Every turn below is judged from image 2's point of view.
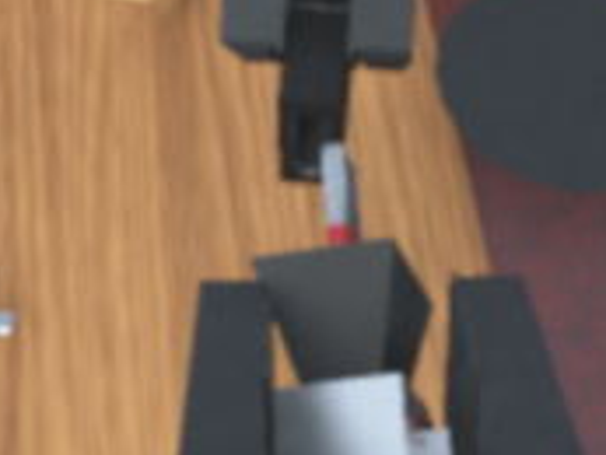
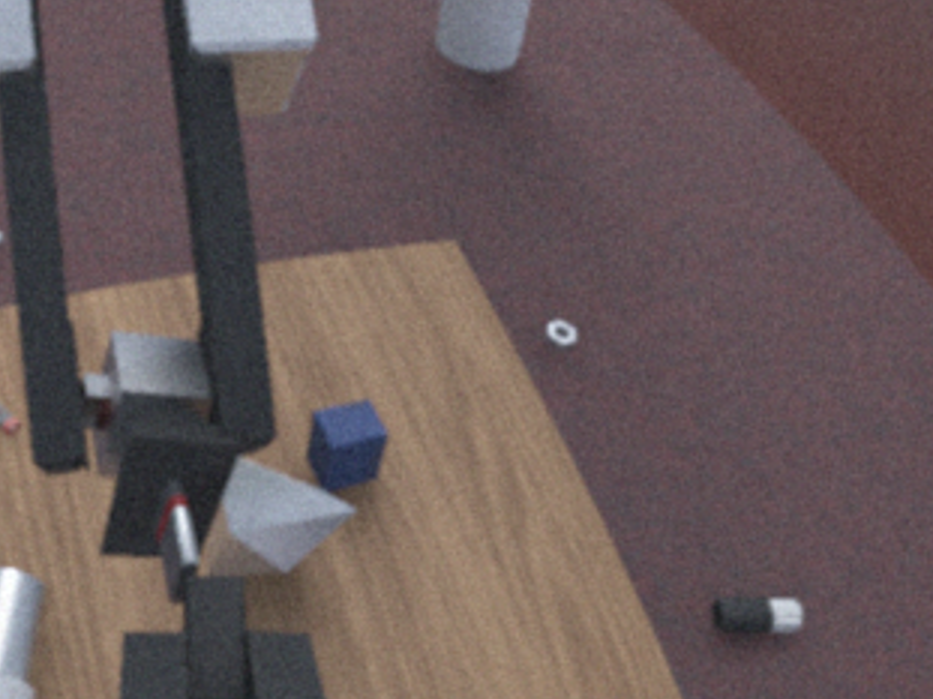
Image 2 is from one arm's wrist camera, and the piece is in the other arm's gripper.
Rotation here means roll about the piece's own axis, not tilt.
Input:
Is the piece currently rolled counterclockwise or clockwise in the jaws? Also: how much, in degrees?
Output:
Clockwise, 16°
